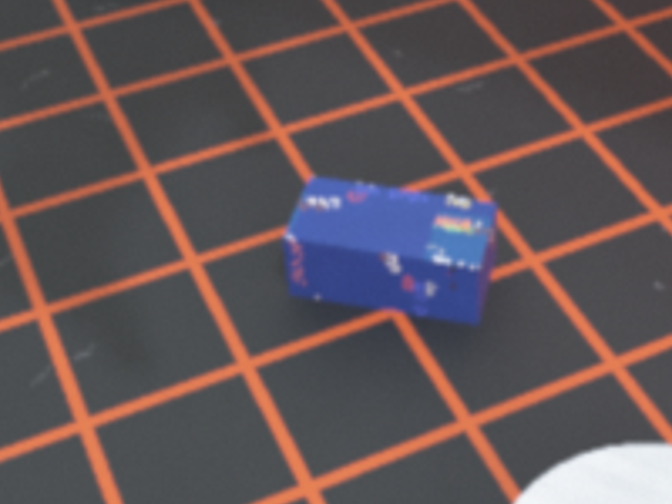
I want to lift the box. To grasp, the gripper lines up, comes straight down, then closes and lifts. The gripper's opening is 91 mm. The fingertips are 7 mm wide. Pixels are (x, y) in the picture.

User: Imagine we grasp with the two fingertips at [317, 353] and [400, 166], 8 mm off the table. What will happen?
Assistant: It's held firmly, and lifts cleanly.
